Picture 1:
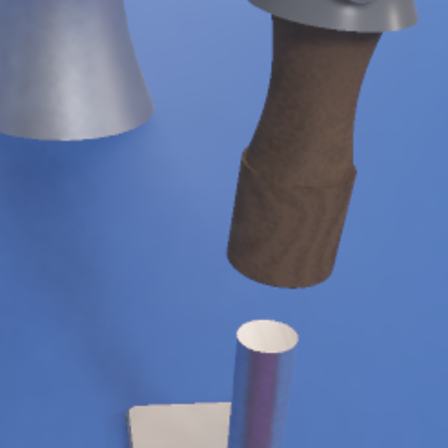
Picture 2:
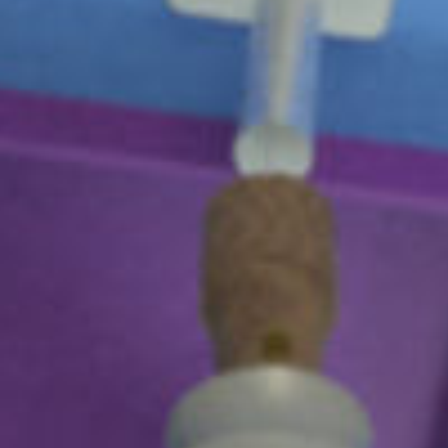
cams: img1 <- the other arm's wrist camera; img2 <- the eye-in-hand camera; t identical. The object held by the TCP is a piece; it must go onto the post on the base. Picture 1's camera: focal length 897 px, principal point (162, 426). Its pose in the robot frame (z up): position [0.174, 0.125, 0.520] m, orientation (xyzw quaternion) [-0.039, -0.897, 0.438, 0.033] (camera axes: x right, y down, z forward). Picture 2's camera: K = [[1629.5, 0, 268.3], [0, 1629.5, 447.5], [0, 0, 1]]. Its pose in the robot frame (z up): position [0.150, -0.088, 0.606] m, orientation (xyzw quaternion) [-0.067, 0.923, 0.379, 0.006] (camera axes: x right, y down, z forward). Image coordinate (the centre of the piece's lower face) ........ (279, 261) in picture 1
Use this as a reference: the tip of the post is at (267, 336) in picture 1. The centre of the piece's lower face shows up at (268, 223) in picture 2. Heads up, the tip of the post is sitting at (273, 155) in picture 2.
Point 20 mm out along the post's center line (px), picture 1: (282, 204)
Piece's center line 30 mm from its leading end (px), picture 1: (326, 26)
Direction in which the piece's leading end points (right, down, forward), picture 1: [-0.10, 0.77, 0.63]
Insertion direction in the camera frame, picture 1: [-0.03, 0.79, 0.61]
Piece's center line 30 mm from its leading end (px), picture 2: (268, 424)
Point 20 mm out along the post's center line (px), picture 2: (261, 264)
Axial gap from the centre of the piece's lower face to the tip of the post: 12.1 mm
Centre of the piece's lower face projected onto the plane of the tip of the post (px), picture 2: (275, 159)
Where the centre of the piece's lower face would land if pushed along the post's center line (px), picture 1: (270, 338)

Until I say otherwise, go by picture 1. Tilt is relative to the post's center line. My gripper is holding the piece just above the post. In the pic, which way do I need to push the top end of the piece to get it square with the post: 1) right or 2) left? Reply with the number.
2

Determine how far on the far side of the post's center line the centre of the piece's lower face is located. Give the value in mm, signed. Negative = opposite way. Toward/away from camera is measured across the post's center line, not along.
-0.5
